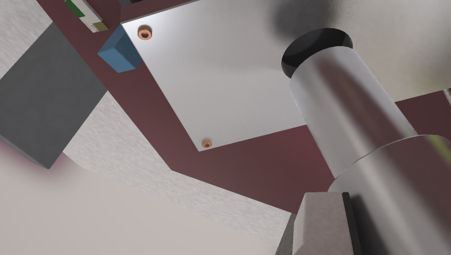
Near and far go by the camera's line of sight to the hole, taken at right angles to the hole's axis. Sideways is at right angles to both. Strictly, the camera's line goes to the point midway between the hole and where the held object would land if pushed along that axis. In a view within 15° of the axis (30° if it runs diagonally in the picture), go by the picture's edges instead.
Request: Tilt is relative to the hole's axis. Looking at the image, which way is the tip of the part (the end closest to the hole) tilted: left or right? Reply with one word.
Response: left
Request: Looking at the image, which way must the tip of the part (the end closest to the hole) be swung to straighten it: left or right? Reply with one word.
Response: right
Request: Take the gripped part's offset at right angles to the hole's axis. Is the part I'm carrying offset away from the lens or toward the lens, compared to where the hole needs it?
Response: It's offset toward the lens.
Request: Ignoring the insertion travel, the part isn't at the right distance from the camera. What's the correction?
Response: Move it farther from the camera.
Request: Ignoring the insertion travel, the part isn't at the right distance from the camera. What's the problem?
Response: It's too close to the camera.
